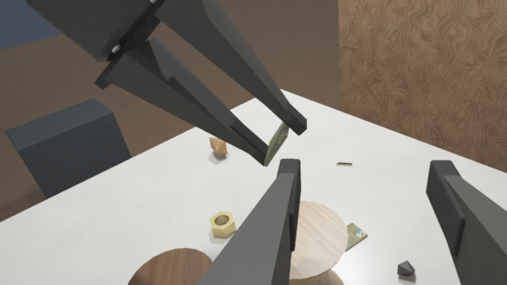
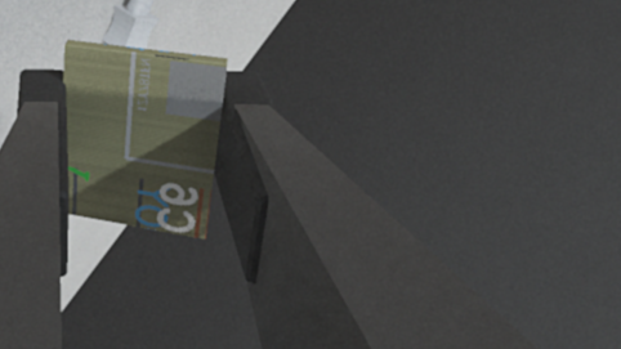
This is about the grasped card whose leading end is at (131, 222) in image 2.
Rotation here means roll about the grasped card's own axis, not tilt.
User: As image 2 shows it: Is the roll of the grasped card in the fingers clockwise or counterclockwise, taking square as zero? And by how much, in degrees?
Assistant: Clockwise, 13°
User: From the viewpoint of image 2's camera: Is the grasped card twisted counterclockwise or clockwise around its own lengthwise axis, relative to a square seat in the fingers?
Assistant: Clockwise
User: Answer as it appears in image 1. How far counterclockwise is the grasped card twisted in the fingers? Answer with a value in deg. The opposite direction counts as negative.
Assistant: 13
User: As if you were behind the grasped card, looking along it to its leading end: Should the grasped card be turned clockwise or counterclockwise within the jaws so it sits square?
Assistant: Counterclockwise
